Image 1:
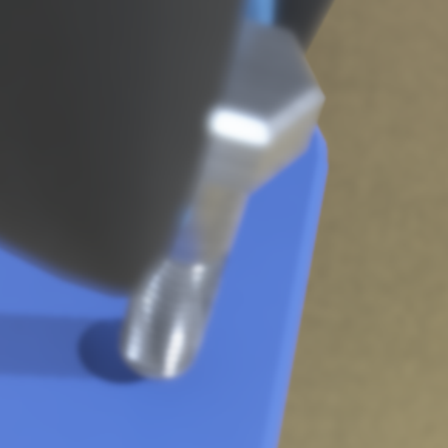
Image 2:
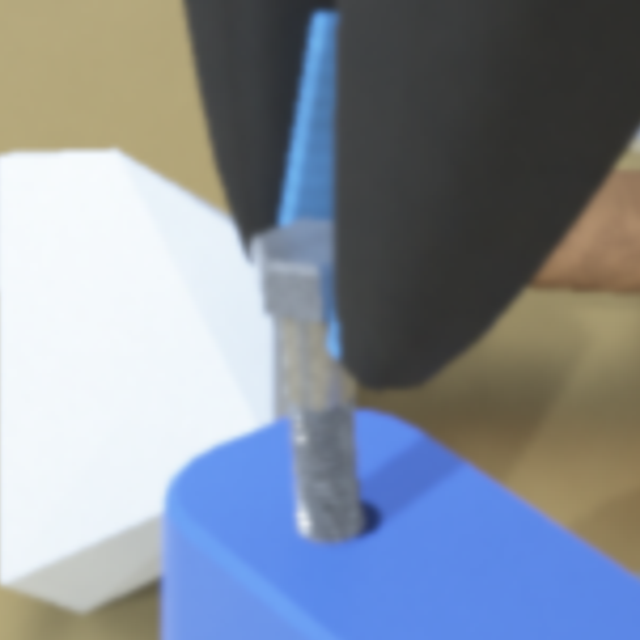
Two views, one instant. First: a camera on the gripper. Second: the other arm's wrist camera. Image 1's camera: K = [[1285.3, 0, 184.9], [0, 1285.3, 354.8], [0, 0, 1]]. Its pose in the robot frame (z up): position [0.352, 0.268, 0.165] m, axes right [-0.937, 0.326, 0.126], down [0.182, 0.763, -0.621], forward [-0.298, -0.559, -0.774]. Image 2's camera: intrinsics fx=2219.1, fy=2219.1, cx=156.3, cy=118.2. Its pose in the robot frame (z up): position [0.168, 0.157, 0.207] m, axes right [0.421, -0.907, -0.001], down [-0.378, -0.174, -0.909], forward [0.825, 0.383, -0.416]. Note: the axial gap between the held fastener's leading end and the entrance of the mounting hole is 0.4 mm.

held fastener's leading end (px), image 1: (157,347)
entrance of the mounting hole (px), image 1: (120,350)
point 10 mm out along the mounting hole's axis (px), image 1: (132,260)
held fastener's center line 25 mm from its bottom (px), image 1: (222,112)
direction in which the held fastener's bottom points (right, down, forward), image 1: [-0.17, 0.55, 0.82]
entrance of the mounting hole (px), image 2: (347,517)
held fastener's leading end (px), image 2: (330,527)
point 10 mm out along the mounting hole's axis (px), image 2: (351,423)
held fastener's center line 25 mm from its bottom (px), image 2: (312,281)
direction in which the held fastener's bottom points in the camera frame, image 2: [0.09, 0.91, 0.39]
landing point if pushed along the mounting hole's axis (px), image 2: (329,531)
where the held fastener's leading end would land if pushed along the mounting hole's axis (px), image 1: (157,351)

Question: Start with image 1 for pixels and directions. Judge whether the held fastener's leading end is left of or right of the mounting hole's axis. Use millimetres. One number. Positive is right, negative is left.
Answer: 2.7

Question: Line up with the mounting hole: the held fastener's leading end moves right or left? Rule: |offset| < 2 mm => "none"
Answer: left

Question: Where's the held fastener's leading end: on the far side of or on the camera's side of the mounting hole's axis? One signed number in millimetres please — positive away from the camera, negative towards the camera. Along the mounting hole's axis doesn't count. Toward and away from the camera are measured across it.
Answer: 0.5

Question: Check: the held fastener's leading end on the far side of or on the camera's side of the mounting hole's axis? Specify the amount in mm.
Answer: far side, 0.5 mm

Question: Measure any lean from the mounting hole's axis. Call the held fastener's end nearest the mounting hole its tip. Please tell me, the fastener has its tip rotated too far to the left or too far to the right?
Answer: Too far to the left.

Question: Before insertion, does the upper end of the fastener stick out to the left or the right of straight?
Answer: right

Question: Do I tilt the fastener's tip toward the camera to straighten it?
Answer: Yes.

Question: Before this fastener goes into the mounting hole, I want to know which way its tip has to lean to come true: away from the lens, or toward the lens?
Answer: Toward the lens

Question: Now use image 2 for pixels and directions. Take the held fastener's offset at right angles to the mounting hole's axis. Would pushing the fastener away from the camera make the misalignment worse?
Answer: No

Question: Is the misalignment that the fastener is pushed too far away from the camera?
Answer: No
